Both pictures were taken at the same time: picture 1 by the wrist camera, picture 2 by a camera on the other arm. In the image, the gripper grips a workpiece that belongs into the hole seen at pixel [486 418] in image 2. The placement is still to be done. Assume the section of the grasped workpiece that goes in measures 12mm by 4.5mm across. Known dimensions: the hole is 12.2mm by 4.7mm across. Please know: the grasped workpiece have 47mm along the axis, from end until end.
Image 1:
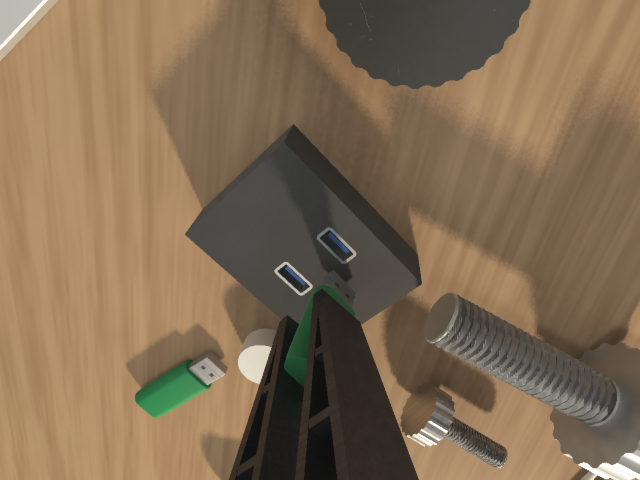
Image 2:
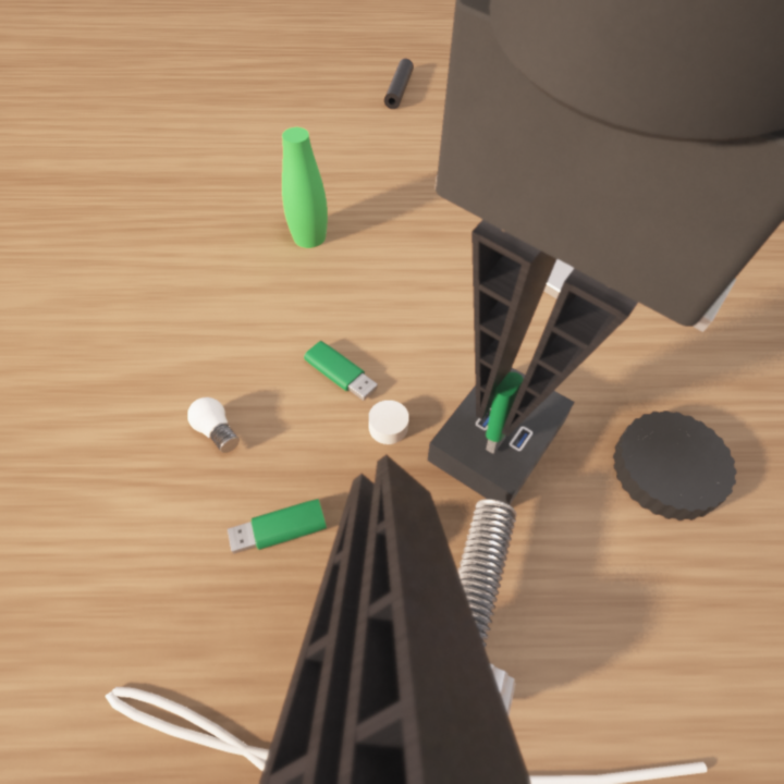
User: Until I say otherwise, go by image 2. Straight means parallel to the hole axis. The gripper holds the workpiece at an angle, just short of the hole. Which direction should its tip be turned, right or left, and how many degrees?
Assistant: Left, 3 degrees

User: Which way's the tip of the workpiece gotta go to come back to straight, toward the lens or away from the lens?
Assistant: Away

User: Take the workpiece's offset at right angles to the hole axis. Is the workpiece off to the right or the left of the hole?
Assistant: It's off to the right.

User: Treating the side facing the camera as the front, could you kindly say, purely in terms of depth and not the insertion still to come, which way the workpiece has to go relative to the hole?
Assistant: Toward the back

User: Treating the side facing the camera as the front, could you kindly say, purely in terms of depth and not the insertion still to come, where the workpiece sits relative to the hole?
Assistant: In front of it
